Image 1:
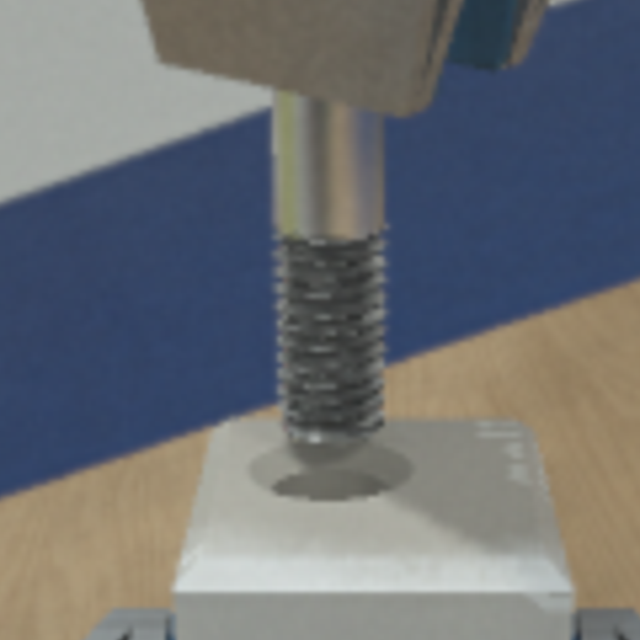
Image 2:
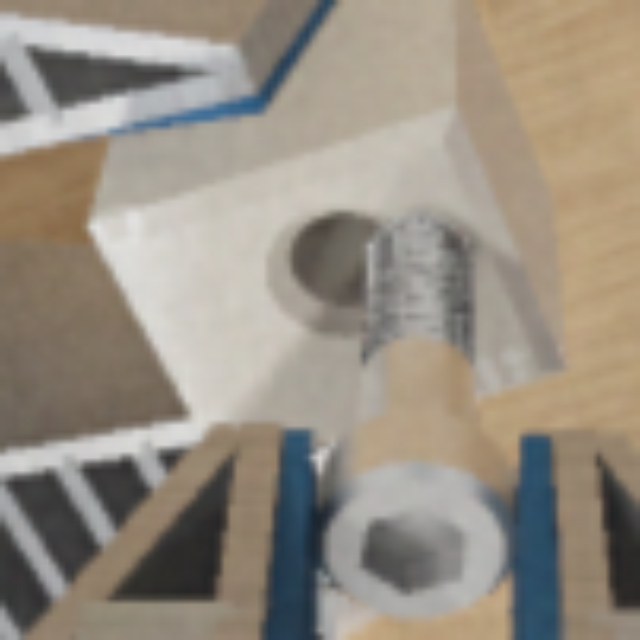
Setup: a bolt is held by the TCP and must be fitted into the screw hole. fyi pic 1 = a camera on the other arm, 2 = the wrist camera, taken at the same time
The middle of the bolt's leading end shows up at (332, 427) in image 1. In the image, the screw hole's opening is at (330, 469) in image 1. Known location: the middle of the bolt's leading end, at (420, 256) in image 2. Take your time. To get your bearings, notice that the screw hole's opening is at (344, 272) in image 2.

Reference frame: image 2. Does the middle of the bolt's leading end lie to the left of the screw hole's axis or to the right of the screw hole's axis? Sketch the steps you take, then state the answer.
Tip at (420, 256), screw hole at (344, 272)
Gap along the axis ≈ 1.0 mm
Pushed straight in, it lands at (420, 249)
Its miss has a component of 75.1 px right
Scale that way ≈ 13.61 px/mm
Offset = 75.1 / 13.61 = 5.5 mm
Answer: right
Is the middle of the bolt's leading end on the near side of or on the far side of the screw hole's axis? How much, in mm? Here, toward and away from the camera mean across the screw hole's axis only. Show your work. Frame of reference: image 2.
Image 2: tip at (420, 256), screw hole at (344, 272)
Image 1: tip at (332, 427), screw hole at (330, 469)
Let g be the gap along the axis, d the offset away from image 2's camera, and s the offset to the right in image 2
s ≈ 5.5 mm
In image 2 it looks -1.5 mm out along the axis: 0.56 g + 0.83 d - 0.03 s = -1.5
In image 1 it looks 3.1 mm out along the axis: 0.93 g - 0.15 d + 0.33 s = 3.1
Solving: g = 1.0 mm, d = -2.3 mm
Answer: 2.3 mm to the near side
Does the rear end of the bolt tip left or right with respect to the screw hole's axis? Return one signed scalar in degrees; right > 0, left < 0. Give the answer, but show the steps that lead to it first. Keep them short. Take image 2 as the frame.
Tip at (420, 256)
30 mm back along its center line: (415, 534)
If it were straight, that would be at (417, 534)
The difference has a component of 2.1 px left
At about 16.47 px/mm, that's 2.1 / 16.47 = 0.1 mm
Its rear end leans asin(0.1 / 30) = 0° that way
Answer: 0
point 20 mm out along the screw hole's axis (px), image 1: (327, 189)
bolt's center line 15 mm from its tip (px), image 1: (330, 227)
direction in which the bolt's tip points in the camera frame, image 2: [0.01, -0.55, 0.83]
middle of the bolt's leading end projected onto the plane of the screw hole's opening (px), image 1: (332, 439)
